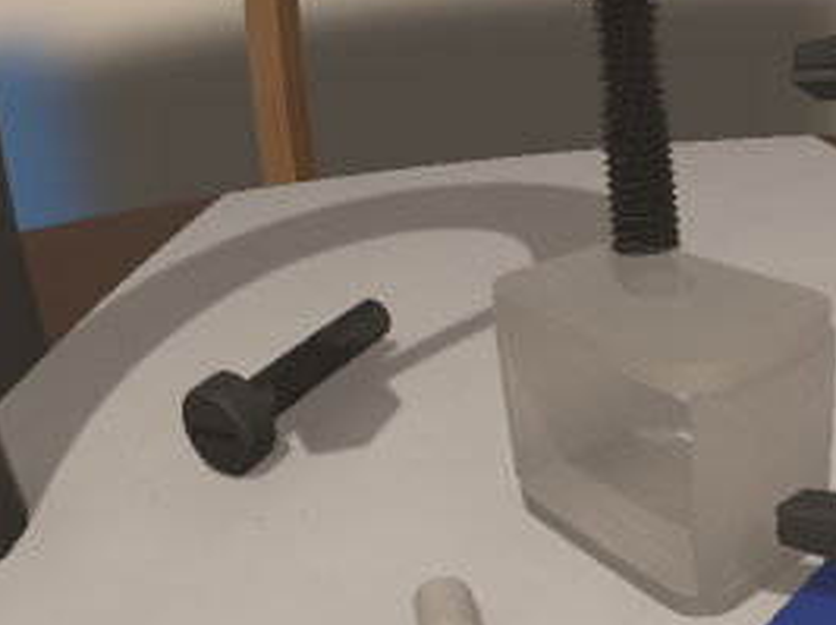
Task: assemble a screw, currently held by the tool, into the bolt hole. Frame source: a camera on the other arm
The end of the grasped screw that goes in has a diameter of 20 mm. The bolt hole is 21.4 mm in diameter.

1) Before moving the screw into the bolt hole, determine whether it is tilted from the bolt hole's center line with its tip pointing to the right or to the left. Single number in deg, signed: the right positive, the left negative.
3

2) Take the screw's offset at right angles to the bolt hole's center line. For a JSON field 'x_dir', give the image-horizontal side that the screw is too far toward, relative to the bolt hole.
left

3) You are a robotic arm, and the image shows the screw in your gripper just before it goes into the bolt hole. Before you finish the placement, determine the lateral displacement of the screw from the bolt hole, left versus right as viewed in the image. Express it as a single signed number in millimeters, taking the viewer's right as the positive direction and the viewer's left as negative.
-3.0 mm
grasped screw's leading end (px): (647, 247)
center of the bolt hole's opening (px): (659, 283)
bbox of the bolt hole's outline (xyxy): [622, 271, 696, 297]
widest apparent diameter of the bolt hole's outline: 75 px
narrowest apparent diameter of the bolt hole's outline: 26 px
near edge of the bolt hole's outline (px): (660, 296)
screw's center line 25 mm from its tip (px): (638, 159)
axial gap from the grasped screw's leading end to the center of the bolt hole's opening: 10.8 mm
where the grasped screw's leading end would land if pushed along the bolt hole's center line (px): (649, 283)
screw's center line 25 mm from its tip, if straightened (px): (643, 160)
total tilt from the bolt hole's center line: 5°
